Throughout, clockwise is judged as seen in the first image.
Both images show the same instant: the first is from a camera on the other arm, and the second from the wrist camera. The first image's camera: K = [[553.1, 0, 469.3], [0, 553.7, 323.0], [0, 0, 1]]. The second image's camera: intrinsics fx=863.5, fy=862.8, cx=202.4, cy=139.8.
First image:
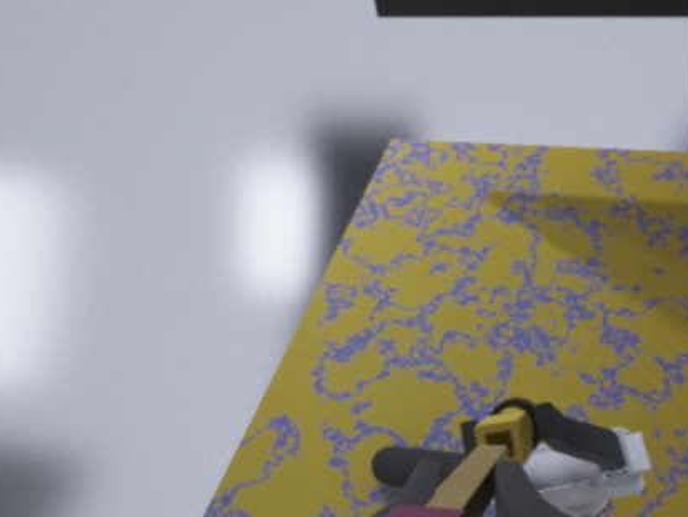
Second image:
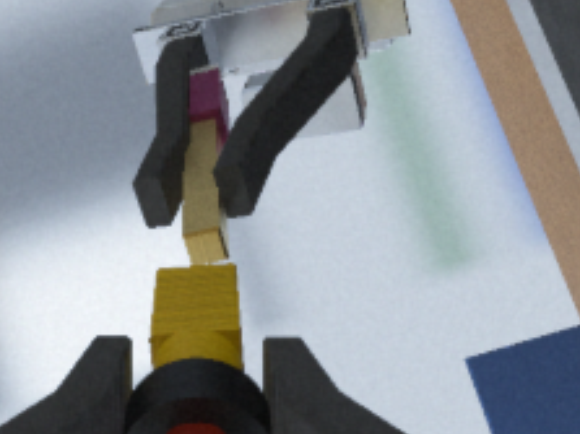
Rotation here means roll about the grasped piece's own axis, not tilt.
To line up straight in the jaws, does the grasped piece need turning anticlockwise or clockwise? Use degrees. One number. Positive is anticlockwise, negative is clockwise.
+4.8
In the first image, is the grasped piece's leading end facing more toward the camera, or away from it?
Toward
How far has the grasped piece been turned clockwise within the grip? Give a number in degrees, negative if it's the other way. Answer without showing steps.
+4.8
